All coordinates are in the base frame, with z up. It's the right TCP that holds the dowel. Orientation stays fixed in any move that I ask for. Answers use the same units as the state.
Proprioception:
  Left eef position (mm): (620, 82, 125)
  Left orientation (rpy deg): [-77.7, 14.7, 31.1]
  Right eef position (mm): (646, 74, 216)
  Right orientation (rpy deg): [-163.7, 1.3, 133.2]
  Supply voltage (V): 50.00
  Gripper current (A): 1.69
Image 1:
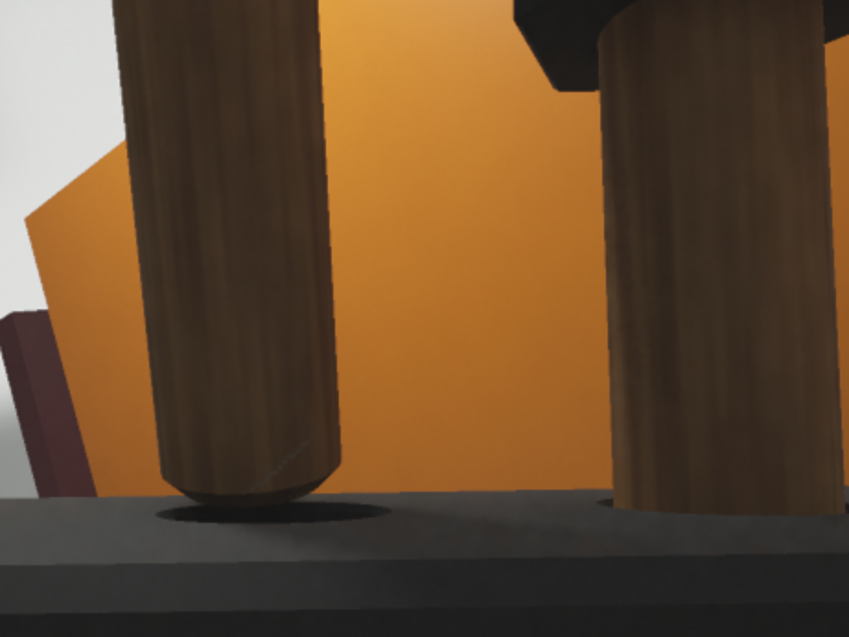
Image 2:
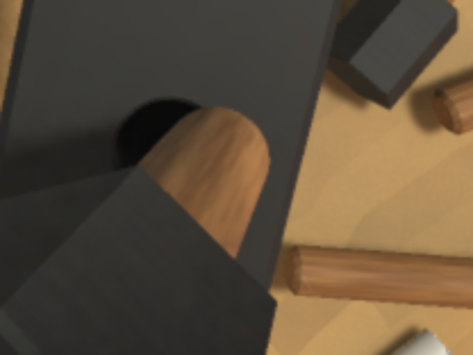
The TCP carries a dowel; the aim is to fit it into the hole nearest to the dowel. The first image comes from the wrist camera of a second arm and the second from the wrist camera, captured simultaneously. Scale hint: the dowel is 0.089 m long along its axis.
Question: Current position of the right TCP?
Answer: (646, 74, 216)
